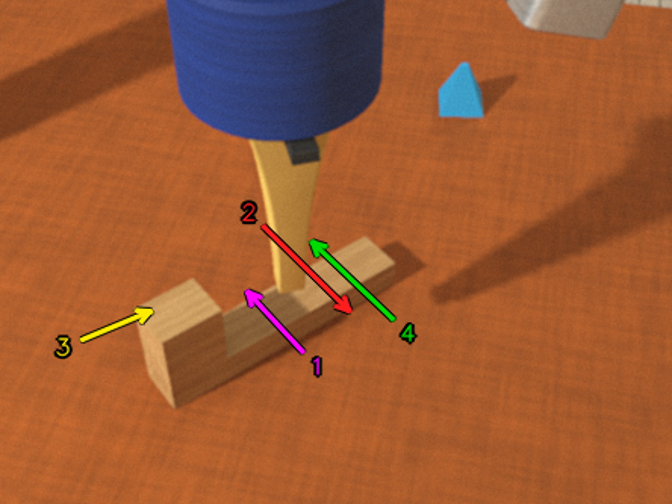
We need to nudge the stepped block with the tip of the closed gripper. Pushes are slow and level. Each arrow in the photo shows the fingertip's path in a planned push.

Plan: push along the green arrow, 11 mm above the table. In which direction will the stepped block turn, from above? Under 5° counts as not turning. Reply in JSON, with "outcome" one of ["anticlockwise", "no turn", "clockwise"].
{"outcome": "anticlockwise"}
